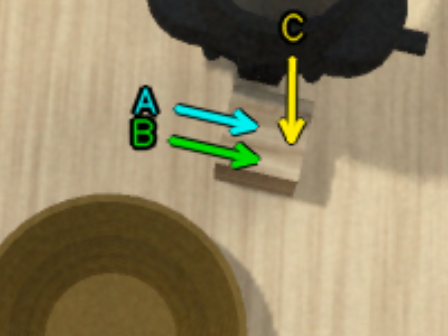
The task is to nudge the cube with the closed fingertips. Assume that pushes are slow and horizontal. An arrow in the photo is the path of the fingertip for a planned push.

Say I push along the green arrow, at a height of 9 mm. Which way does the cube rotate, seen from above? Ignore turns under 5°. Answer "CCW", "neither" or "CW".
CCW
